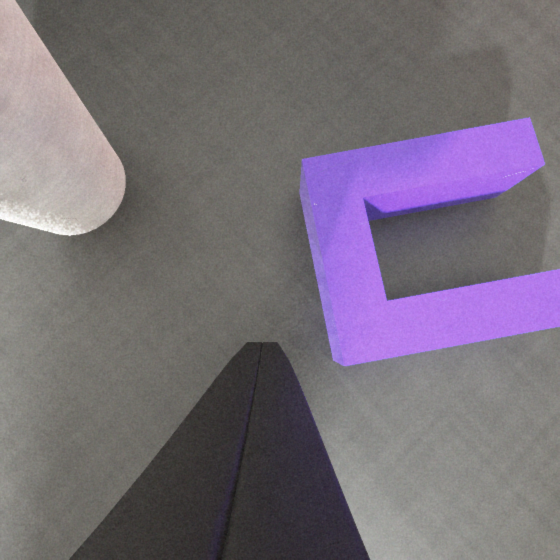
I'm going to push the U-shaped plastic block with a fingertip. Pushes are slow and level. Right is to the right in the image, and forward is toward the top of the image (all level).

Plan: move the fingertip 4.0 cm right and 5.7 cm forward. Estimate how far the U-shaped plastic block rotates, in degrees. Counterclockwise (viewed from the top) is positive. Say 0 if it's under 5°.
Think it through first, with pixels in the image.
The push goes from (262, 348) to (363, 202).
In the image, it goes mostly up.
The center of mass is at (410, 249). Projected to the push's height, it's at (419, 242).
The push's line passes left of the center of mass.
Pushing up, left of the center of mass, turns it clockwise.
Answer: -18

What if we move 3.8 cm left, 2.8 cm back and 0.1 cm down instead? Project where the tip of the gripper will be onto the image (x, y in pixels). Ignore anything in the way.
(160, 425)
